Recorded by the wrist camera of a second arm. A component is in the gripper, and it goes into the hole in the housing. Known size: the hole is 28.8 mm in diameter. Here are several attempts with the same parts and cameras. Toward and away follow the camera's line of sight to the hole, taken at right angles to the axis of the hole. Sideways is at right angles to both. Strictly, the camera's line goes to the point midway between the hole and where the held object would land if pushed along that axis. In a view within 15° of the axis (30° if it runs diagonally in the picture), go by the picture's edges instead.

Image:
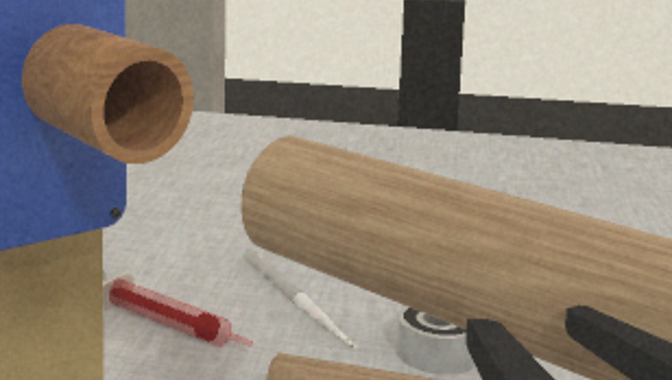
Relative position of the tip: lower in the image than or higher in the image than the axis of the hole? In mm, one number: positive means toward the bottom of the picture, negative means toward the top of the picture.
7.0
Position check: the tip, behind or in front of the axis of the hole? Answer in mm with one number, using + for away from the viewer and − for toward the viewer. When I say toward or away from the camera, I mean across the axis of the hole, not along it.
-3.3
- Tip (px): (275, 190)

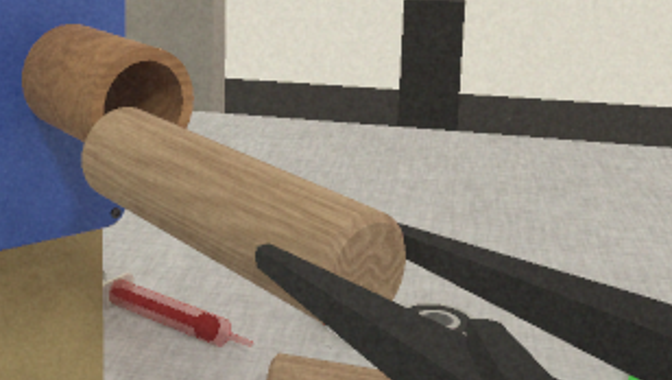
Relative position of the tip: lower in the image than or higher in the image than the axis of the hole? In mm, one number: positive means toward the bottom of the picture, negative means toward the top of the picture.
15.7
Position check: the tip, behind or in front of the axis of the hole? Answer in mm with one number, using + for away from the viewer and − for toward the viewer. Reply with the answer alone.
-2.7
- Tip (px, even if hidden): (118, 150)
